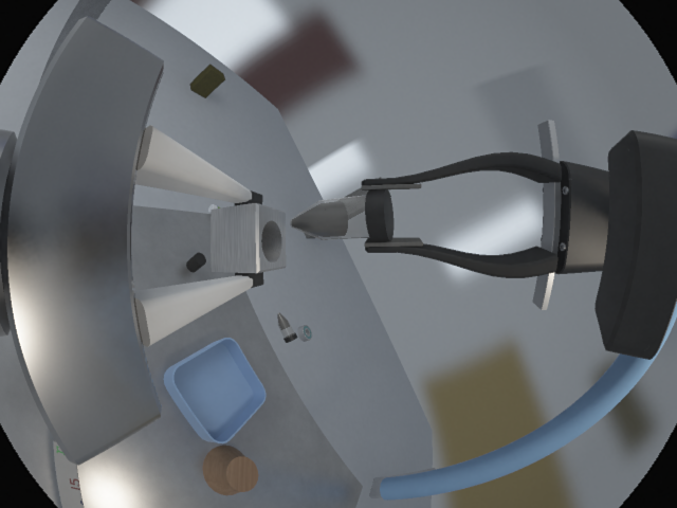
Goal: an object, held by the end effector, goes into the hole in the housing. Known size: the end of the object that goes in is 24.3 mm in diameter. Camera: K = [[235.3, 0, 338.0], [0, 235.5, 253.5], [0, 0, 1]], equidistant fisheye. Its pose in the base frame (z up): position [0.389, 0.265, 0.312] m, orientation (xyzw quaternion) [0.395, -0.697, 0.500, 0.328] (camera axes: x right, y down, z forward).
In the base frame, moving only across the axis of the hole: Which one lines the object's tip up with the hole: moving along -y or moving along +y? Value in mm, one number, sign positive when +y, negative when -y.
12.3
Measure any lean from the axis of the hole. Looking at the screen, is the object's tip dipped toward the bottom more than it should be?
Yes
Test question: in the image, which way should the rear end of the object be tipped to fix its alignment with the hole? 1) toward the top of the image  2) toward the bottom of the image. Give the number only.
2
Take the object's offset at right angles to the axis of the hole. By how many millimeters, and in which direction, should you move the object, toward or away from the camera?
11.4 mm toward the camera
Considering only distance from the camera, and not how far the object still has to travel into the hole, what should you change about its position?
Move it closer to the camera
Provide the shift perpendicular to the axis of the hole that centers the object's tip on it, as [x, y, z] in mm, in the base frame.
[-9.1, 12.3, -4.4]
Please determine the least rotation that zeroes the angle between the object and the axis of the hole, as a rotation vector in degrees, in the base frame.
[8, -2, 4]
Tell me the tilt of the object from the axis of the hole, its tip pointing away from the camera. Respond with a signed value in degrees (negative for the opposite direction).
9
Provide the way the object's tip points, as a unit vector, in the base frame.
[0.39, -0.16, -0.91]
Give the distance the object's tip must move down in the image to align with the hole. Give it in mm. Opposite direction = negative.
11.1
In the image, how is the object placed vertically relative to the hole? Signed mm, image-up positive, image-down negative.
+11.1 mm
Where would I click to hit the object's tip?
[292, 223]
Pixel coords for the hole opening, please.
[272, 241]
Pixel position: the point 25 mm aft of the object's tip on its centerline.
[326, 219]
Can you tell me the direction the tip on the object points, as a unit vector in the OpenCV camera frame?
[-0.92, 0.02, 0.39]
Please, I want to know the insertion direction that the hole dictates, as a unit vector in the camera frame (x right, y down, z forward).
[-0.97, 0.01, 0.23]
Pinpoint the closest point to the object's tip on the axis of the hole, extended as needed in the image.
[285, 241]
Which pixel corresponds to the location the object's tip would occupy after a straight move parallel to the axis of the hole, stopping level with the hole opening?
[280, 224]
